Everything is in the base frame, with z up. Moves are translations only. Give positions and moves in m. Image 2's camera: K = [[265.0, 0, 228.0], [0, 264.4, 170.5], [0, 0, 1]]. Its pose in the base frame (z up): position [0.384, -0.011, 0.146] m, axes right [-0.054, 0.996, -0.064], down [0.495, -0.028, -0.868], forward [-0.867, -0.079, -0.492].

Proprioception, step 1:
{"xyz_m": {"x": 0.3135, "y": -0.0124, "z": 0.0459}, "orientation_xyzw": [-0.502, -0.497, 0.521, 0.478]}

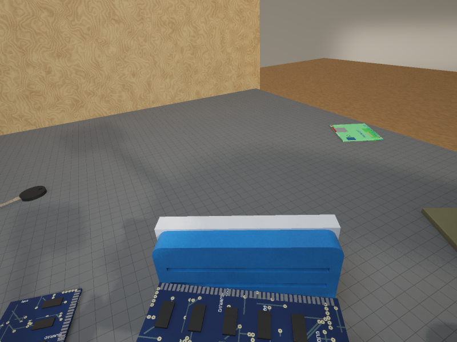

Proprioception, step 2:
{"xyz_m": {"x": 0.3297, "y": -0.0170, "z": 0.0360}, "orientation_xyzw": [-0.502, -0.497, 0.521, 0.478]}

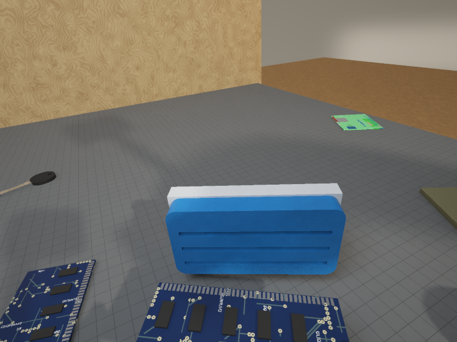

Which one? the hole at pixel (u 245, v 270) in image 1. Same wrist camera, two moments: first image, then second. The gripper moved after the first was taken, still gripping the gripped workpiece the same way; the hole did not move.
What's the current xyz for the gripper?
{"x": 0.3297, "y": -0.0170, "z": 0.0360}
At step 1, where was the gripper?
{"x": 0.3135, "y": -0.0124, "z": 0.0459}
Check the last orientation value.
[-0.502, -0.497, 0.521, 0.478]
